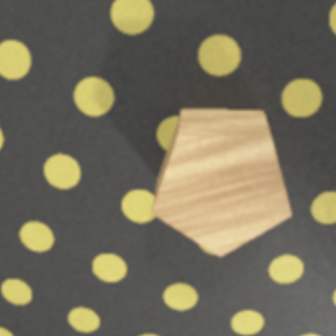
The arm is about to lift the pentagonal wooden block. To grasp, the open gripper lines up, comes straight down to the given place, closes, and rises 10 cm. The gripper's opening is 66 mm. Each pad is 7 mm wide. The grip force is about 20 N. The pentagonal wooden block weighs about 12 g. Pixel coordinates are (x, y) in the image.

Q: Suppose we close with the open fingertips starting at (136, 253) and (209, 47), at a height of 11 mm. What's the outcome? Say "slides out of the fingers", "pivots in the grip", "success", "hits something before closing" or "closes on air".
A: success
